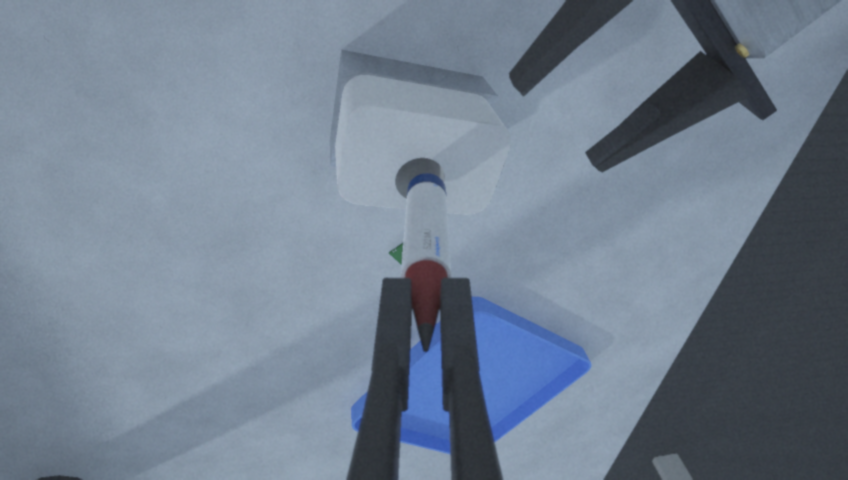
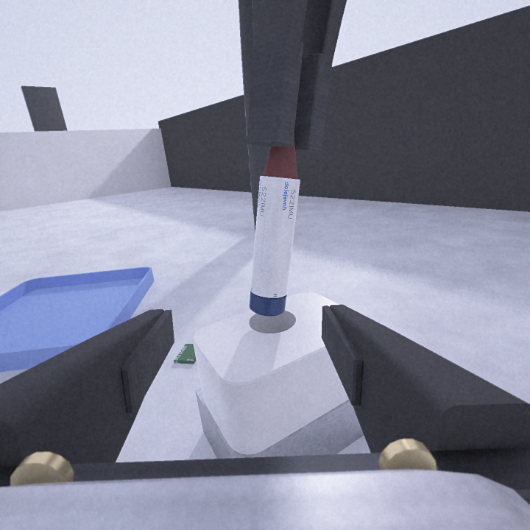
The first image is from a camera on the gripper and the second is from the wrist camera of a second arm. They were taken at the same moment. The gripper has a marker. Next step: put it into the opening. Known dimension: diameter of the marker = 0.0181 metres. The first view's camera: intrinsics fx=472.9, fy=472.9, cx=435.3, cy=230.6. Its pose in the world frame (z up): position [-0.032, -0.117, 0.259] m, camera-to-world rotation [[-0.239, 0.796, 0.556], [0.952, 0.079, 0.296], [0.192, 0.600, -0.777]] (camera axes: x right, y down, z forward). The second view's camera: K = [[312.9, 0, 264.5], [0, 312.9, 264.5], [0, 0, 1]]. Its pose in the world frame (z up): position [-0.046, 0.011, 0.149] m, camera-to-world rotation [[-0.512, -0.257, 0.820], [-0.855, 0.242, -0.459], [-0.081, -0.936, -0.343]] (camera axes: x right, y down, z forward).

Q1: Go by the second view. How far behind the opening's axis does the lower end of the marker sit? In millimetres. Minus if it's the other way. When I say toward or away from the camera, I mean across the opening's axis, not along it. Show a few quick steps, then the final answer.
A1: The second view: leading end at (266, 309), opening at (272, 320)
The first view: leading end at (426, 189), opening at (420, 180)
Let g be the gap along the axis, d the offset away from the second view's camera, and s the offset to the right in the second view
s ≈ -2.3 mm
In the second view it looks 5.7 mm out along the axis: 0.86 g + 0.5 d = 5.7
In the first view it looks 1.7 mm across the axis (right is positive): -0.84 d - 0.54 s = 1.7
Solving: g = 6.9 mm, d = -0.5 mm
Final answer: -0.5
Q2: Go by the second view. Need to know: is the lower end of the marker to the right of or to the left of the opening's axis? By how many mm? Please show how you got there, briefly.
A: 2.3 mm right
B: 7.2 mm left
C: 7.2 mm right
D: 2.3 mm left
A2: Leading end at (266, 309), opening at (272, 320)
Gap along the axis ≈ 7.0 mm
Pushed straight in, it lands at (267, 321)
Its miss has a component of 4.4 px to the left
Scale that way ≈ 1.95 px/mm
Offset = 4.4 / 1.95 = 2.3 mm
Final answer: D
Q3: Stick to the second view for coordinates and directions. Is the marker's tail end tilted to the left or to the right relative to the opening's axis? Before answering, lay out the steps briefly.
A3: Leading end at (266, 309)
50 mm back along its center line: (276, 209)
If it were straight, that would be at (258, 210)
The difference has a component of 19.0 px to the right
At about 2.19 px/mm, that's 19.0 / 2.19 = 8.7 mm
Its tail end leans asin(8.7 / 50) = 10° that way, so its leading end points to the left
Final answer: right
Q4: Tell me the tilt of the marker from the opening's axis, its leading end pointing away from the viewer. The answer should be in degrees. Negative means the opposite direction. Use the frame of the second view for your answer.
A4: -4
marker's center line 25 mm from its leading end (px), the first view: (426, 217)
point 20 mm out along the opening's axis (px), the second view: (269, 284)
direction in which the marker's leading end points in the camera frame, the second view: [-0.09, 0.96, 0.27]
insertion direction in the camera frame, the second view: [0.08, 0.94, 0.34]
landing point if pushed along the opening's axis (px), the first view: (424, 181)
